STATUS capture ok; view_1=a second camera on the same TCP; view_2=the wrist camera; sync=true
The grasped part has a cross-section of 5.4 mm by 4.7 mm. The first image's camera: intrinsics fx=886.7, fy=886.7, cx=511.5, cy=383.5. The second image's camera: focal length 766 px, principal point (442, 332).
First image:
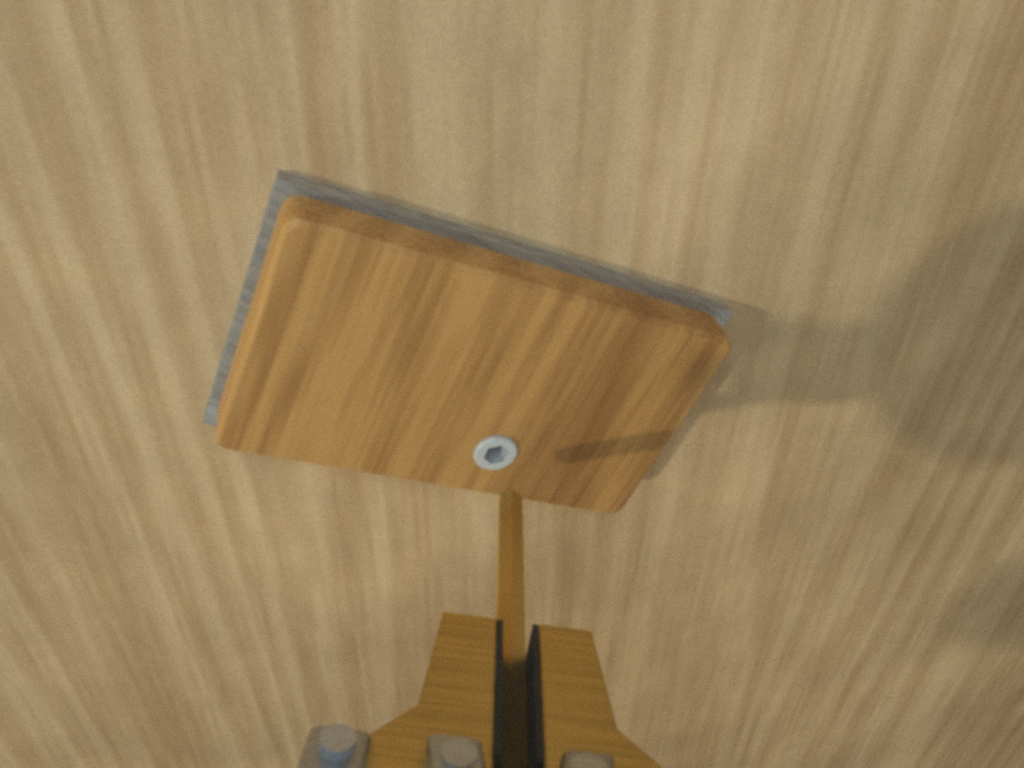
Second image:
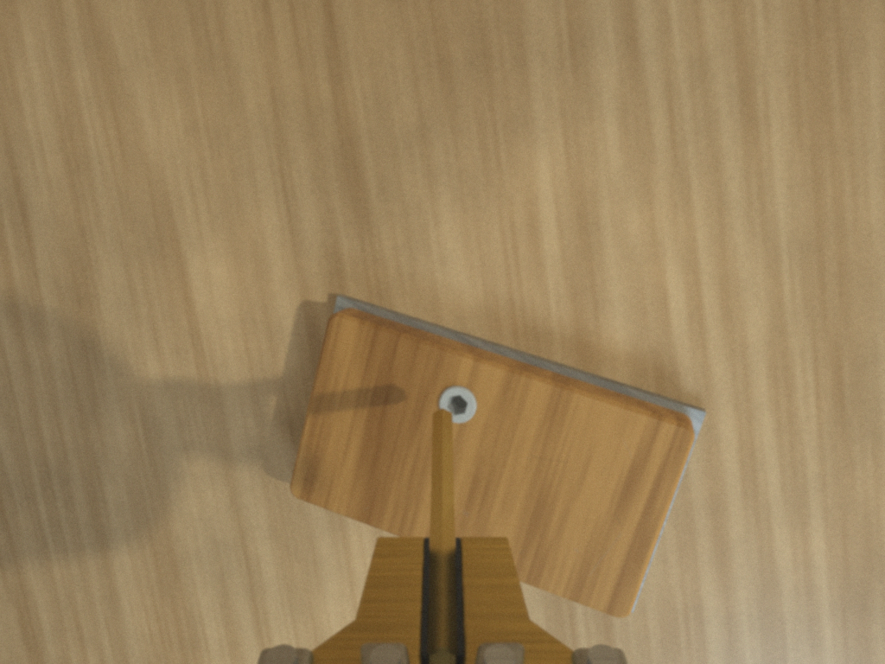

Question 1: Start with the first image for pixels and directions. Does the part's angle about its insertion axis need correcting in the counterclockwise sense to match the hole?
No.
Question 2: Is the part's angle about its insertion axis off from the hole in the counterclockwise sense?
Yes.
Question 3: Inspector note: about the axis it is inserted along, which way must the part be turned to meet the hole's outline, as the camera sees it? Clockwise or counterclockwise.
clockwise
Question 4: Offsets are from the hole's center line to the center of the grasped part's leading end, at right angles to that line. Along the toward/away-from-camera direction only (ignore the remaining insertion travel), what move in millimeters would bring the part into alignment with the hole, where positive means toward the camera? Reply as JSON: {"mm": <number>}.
{"mm": 0.9}
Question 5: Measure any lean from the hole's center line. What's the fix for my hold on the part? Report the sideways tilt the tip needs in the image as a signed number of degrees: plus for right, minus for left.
-8°
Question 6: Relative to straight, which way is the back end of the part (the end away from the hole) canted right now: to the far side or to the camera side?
Camera side
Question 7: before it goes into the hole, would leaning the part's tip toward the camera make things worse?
no
